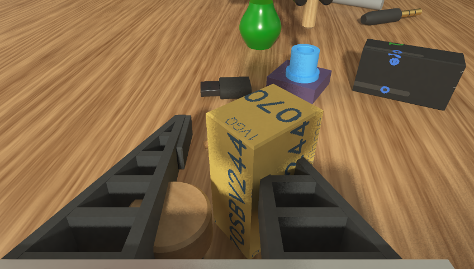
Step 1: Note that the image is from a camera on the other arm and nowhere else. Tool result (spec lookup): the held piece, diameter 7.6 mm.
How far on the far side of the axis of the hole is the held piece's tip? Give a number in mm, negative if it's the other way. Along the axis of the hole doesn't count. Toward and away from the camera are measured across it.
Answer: 1
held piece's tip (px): (308, 27)
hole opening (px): (305, 49)
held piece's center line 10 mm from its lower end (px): (310, 9)
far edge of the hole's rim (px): (306, 46)
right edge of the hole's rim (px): (314, 50)
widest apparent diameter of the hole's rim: 17 px
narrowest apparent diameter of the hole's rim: 6 px
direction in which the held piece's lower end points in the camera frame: [0.00, 0.80, 0.60]
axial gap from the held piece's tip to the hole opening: 13 mm
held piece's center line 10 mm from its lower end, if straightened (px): (310, 9)
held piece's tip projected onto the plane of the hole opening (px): (305, 48)
